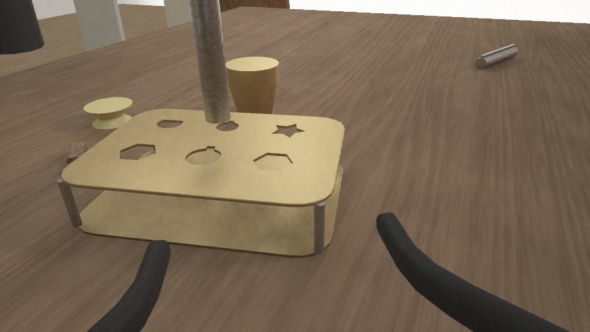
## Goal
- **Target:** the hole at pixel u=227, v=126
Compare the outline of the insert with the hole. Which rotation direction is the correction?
Counterclockwise

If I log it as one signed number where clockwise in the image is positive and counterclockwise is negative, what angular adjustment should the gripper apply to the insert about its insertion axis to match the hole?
-7°

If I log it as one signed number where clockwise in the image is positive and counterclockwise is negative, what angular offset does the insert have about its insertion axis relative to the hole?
7°

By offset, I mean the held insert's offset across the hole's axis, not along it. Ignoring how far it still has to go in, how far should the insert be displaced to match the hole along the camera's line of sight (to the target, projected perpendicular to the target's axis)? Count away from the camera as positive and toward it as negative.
+29.5 mm

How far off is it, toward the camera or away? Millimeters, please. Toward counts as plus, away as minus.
+29.5 mm

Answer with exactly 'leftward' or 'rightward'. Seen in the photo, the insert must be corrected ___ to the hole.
rightward

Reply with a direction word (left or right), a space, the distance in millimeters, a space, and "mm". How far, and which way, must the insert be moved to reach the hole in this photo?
right 5.0 mm

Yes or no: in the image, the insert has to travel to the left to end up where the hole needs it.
No
